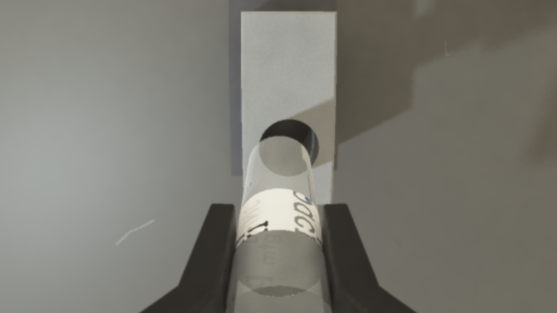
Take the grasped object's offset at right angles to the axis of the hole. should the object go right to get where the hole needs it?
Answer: yes
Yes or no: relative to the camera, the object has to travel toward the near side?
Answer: Yes
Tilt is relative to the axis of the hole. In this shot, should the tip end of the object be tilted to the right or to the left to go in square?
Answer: It should be tilted to the left.
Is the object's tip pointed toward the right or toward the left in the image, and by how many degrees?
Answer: Toward the right, 3°
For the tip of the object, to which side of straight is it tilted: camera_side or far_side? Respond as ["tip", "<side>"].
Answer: ["tip", "camera_side"]
